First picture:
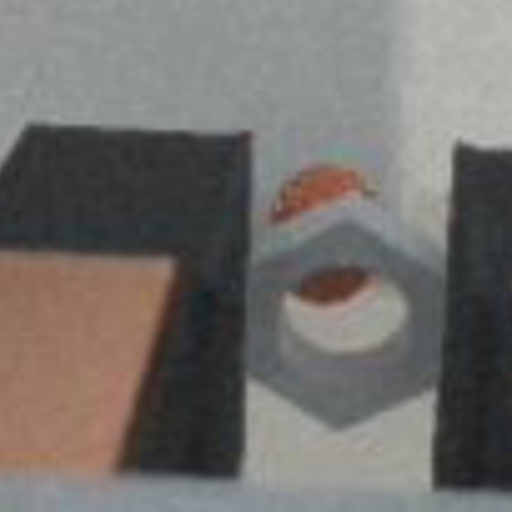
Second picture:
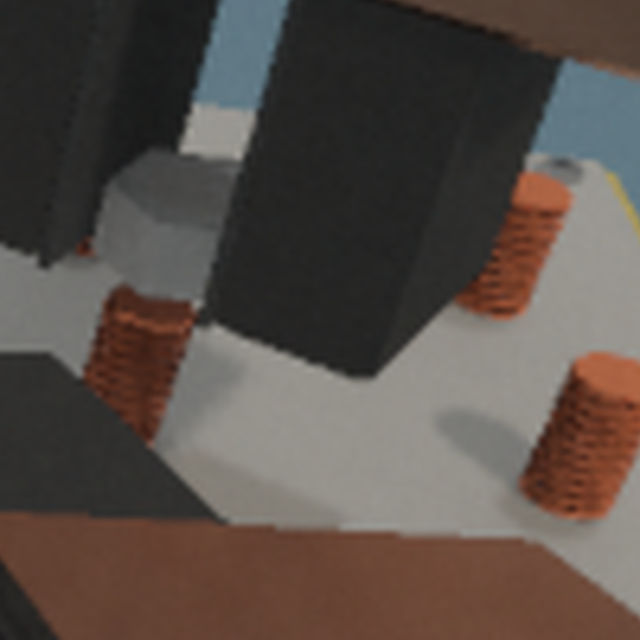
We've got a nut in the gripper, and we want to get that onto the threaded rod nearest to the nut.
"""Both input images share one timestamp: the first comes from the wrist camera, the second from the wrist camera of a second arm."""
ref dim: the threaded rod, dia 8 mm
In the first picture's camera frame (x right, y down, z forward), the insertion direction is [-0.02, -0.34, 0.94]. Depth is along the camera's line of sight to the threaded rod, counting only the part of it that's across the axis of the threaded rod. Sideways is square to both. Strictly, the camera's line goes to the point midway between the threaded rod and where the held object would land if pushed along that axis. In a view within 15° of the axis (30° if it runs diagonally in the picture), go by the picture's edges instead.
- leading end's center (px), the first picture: x=346, y=293
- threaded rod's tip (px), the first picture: x=323, y=253
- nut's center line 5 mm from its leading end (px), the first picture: x=344, y=318
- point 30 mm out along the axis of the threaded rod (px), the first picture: x=320, y=384
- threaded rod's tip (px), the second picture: x=153, y=302
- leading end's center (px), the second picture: x=180, y=263
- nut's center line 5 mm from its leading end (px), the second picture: x=195, y=210
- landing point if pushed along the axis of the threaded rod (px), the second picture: x=163, y=315
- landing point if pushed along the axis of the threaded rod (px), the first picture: x=345, y=274
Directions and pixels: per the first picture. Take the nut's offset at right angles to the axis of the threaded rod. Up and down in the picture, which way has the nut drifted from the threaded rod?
Down
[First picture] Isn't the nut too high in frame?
No
